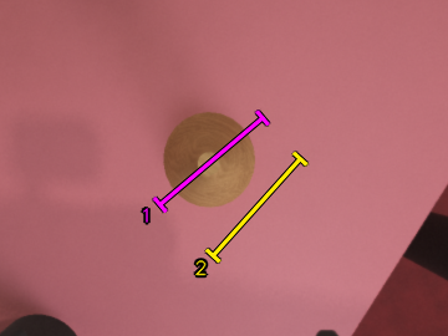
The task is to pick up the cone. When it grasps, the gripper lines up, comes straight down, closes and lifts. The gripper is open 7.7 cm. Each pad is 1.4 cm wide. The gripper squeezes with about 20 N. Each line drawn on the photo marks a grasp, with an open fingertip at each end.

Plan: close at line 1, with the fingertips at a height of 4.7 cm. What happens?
It's held firmly, and lifts cleanly.
